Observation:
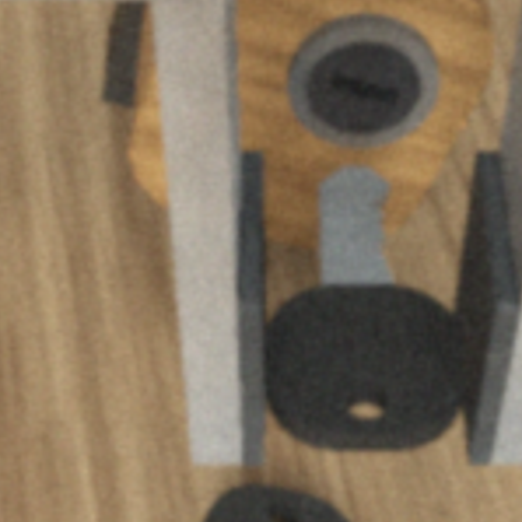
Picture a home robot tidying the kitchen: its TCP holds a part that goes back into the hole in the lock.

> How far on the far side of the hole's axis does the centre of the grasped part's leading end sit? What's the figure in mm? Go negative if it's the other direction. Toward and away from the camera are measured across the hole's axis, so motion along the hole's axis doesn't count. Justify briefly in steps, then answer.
Tip at x=355, y=172, hole at x=363, y=89
Gap along the axis ≈ 16.7 mm
Pushed straight in, it lands at x=350, y=79
Its miss has a component of 10.5 px to the near side
Scale that way ≈ 6.63 px/mm
Offset = 10.5 / 6.63 = 1.6 mm
Final answer: -1.6
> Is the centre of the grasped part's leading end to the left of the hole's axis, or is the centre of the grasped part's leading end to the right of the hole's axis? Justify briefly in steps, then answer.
Tip at x=355, y=172, hole at x=363, y=89
Gap along the axis ≈ 16.7 mm
Pushed straight in, it lands at x=350, y=79
Its miss has a component of 12.3 px left
Scale that way ≈ 8.18 px/mm
Offset = 12.3 / 8.18 = 1.5 mm
Final answer: Left
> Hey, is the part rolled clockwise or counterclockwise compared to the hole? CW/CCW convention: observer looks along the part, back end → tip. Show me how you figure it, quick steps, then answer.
Across its tip, its midline runs from x=344, y=172 to x=365, y=172
Matched to the hole, that would run from x=344, y=169 to x=365, y=175
So it's rolled about 19° counterclockwise
Final answer: Counterclockwise
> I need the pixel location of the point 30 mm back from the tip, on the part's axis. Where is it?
x=364, y=372
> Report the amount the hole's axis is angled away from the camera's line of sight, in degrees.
38°
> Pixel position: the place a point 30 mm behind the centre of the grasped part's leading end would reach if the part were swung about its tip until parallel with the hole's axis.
x=364, y=372
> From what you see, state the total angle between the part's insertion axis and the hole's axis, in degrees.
0°
